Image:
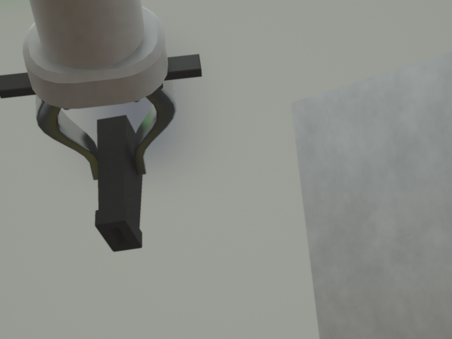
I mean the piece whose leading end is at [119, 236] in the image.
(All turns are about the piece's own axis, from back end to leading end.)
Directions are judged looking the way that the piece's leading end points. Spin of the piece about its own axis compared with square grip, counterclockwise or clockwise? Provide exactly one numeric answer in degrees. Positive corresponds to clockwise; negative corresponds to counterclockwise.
+11
